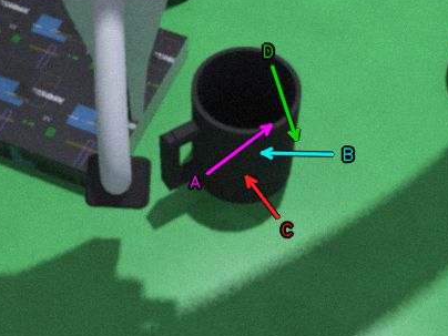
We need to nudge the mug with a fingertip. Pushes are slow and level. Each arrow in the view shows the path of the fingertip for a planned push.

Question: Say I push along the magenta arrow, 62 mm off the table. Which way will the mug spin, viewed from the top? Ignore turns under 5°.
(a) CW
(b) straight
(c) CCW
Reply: c
